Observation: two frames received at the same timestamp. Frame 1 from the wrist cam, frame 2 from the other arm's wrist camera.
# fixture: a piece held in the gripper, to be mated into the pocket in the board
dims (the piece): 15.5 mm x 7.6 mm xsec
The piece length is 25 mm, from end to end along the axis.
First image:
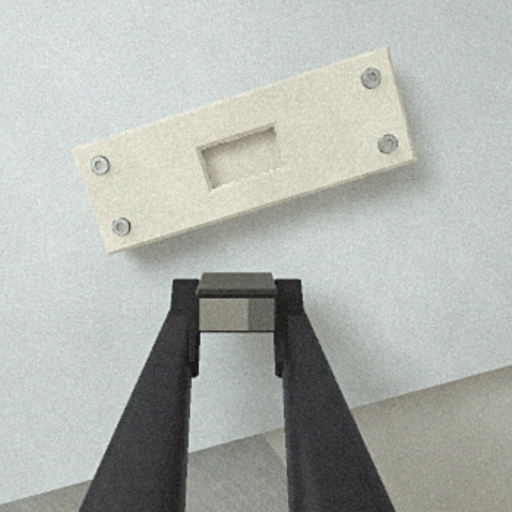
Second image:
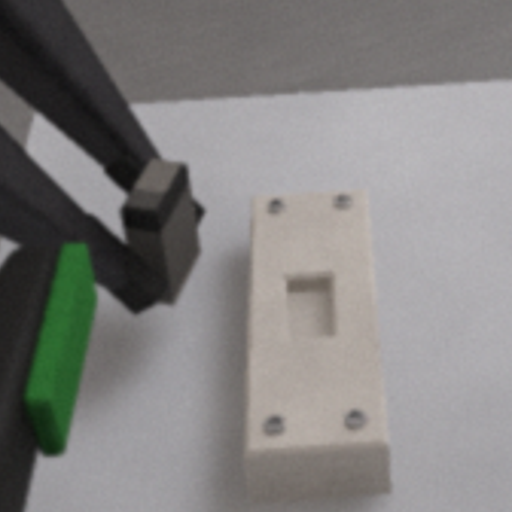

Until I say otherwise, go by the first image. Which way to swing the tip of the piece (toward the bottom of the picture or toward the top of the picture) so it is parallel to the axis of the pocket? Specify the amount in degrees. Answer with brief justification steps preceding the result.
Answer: Tip at [236, 288]
20 mm back along its center line: [236, 308]
If it were straight, that would be at [233, 309]
The difference has a component of 1.0 px toward the top of the picture
At about 4.95 px/mm, that's 1.0 / 4.95 = 0.2 mm
Its rear end leans asin(0.2 / 20) = 1° that way, so its tip points toward the bottom of the picture
Final answer: 1 degree up
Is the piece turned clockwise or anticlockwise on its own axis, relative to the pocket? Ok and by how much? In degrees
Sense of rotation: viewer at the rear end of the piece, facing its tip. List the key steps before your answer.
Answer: Across its tip, its midline runs from [206, 288] to [267, 288]
Matched to the pocket, that would run from [207, 297] to [266, 279]
So it's rolled about 17° clockwise
Final answer: 17 degrees clockwise
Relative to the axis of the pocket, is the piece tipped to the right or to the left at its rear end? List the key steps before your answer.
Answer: Tip at [236, 288]
20 mm back along its center line: [236, 308]
If it were straight, that would be at [233, 309]
The difference has a component of 3.0 px to the right
At about 5.1 px/mm, that's 3.0 / 5.1 = 0.6 mm
Its rear end leans asin(0.6 / 20) = 2° that way, so its tip points to the left
Final answer: Right
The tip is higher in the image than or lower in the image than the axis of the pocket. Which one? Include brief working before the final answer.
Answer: Tip at [236, 288], pocket at [242, 158]
Gap along the axis ≈ 0.4 mm
Pushed straight in, it lands at [237, 287]
Its miss has a component of 129.6 px toward the bottom of the picture
Scale that way ≈ 4.46 px/mm
Offset = 129.6 / 4.46 = 29.1 mm
Final answer: Lower
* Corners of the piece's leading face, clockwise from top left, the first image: [205, 274], [268, 274], [267, 301], [206, 301]
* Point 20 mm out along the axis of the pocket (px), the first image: [240, 158]
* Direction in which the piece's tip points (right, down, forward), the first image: [0.00, -0.19, 0.98]
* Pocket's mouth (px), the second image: [308, 304]
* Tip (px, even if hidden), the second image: [170, 278]
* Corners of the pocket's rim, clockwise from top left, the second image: [285, 277], [330, 273], [332, 333], [285, 336]
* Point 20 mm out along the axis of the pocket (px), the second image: [301, 225]
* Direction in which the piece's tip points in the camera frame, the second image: [0.03, 0.80, 0.60]
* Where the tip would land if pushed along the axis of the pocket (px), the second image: [170, 280]
